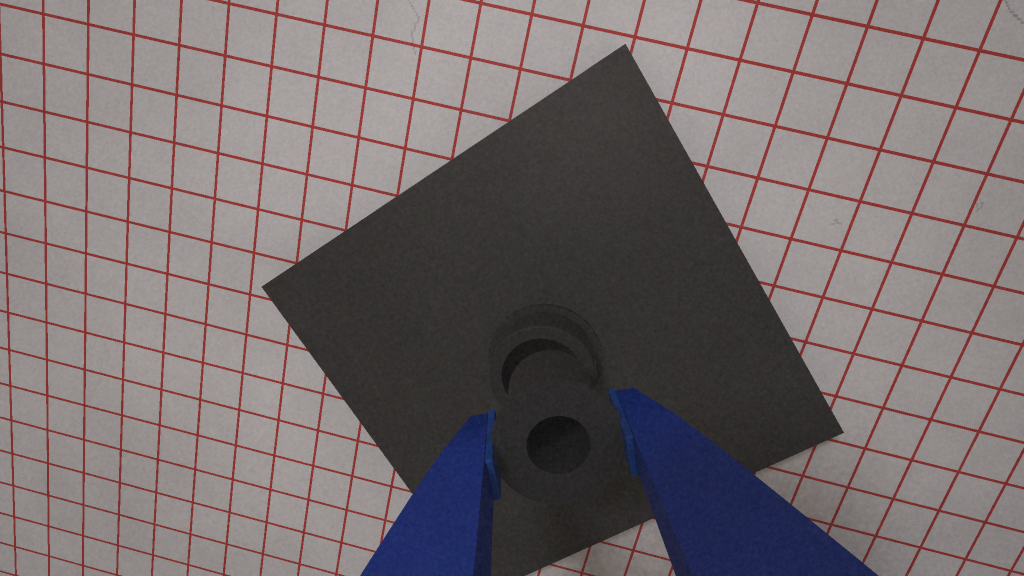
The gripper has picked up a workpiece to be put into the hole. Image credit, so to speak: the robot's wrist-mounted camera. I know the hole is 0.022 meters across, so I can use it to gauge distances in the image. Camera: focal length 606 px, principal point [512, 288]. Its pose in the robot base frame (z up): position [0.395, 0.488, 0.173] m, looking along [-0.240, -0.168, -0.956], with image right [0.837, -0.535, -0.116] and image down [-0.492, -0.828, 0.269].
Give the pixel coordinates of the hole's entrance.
[542, 377]

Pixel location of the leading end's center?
[549, 388]

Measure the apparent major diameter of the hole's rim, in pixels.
82 px

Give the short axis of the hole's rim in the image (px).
75 px

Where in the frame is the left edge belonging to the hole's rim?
[501, 370]

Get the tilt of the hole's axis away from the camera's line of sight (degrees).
24°

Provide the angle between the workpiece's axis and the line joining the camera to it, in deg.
25°

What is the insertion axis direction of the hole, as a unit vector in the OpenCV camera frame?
[0.12, -0.27, 0.96]

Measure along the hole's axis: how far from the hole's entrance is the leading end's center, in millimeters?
10.4 mm

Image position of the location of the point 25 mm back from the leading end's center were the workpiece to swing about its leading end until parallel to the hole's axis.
[543, 439]

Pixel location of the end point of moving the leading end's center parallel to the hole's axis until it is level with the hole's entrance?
[552, 371]

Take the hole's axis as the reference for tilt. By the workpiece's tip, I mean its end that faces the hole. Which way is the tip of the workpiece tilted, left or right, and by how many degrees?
Left, 7 degrees

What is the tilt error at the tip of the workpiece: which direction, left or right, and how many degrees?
Left, 7°

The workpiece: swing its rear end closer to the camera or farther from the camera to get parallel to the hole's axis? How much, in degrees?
Farther, 2°

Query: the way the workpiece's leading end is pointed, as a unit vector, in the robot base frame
[-0.11, 0.05, -0.99]

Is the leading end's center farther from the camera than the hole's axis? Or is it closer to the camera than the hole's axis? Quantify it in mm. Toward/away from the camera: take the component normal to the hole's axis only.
Closer, 1.9 mm

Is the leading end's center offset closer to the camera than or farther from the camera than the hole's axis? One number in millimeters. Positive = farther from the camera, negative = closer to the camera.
-1.9

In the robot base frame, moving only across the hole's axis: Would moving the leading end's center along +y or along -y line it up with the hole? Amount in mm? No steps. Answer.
0.0 mm

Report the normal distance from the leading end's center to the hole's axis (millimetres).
3.1 mm
